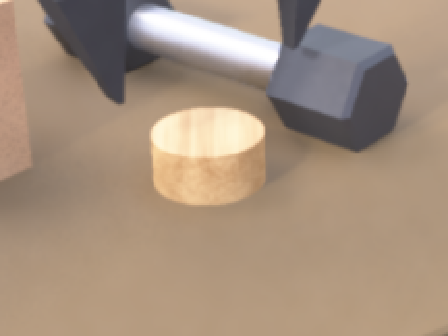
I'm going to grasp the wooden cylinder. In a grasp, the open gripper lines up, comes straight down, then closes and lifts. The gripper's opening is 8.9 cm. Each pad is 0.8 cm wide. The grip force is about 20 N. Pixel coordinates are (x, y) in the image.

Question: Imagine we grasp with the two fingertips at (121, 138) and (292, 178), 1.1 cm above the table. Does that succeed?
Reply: Yes
